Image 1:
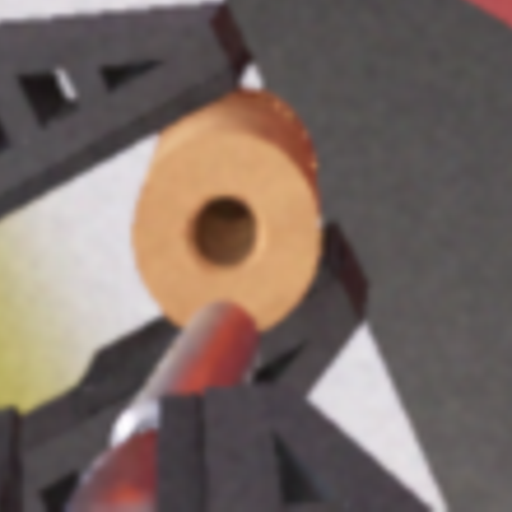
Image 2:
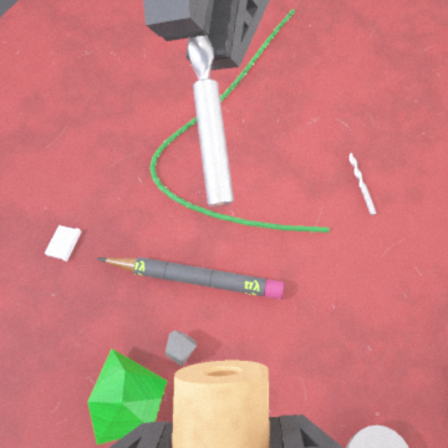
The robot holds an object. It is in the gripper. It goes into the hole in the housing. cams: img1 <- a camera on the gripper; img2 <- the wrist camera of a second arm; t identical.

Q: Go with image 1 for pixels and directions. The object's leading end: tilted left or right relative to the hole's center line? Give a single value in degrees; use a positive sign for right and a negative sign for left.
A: 6.3
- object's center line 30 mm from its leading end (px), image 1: (152, 468)
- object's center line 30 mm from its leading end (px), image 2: (204, 77)
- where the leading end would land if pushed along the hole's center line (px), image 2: (219, 368)
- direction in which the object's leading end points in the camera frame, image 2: [0.16, 0.97, -0.20]
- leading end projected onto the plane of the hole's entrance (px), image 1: (239, 217)
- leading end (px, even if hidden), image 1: (224, 341)
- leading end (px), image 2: (221, 205)
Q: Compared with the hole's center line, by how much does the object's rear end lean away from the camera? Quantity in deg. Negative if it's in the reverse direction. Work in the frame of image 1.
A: -5.2
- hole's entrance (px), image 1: (225, 233)
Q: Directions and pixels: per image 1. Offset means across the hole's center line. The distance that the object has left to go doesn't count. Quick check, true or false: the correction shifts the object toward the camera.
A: False
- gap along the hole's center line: 32.4 mm
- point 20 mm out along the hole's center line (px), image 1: (214, 305)
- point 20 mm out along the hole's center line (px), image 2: (223, 264)
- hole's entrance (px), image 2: (222, 371)
